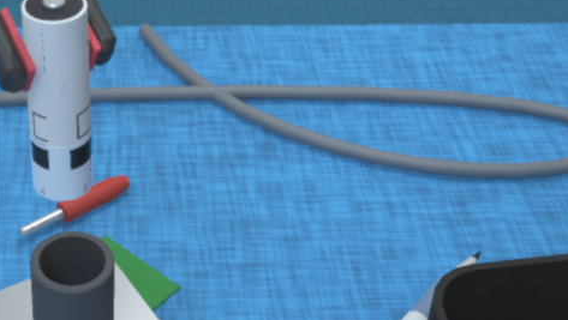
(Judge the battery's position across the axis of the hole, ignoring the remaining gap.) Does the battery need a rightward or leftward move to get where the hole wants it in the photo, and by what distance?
Rightward, 1.8 mm
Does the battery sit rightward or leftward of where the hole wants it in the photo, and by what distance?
Leftward, 1.8 mm
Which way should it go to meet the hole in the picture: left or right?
Right
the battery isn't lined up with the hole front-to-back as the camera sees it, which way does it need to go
back, away from the camera
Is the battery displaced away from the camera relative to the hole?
No
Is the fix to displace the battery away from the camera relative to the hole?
Yes
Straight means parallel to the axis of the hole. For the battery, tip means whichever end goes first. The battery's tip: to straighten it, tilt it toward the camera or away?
Away, by 2°.
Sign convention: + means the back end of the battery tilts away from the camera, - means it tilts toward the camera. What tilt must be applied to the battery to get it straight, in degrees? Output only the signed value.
-2
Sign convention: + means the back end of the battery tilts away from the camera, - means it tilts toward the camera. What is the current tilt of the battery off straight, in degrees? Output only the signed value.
+2
